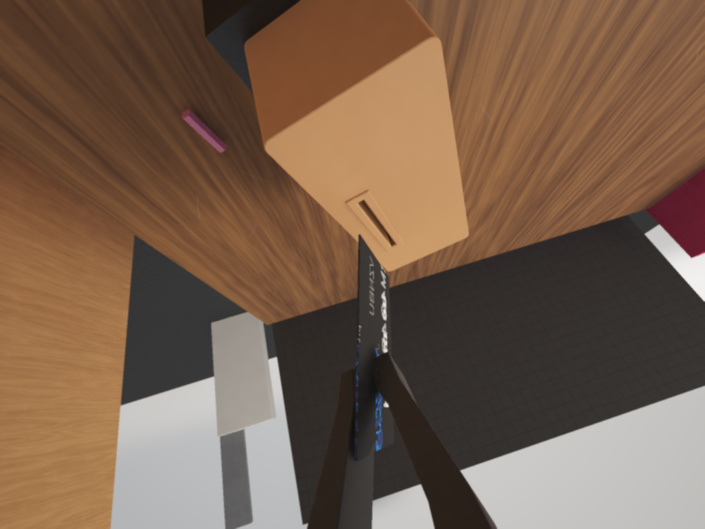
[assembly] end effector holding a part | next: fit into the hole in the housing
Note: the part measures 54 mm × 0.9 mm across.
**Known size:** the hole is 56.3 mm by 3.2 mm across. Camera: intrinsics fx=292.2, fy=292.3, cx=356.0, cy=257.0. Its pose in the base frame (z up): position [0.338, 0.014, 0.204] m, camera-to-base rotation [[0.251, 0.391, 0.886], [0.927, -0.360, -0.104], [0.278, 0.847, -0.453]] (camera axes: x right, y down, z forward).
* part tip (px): (375, 258)
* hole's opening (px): (379, 227)
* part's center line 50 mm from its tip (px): (377, 356)
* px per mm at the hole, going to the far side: 0.9
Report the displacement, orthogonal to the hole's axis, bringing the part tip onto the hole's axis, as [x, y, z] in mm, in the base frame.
[-1.0, 7.9, 0.0]
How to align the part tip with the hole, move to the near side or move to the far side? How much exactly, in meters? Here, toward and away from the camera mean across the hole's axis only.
near side, 0.001 m
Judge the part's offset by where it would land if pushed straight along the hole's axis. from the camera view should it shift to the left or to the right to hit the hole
to the right
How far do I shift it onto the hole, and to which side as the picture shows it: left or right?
8 mm to the right
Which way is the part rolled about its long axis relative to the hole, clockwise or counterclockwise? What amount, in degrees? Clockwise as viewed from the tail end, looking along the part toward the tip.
clockwise, 4°
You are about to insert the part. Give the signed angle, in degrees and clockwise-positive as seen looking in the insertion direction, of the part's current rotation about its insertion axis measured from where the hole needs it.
+4°
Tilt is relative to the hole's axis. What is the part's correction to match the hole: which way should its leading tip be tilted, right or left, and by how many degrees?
Left, 17 degrees
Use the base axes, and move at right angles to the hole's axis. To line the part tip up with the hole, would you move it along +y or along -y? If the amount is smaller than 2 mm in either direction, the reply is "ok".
+y
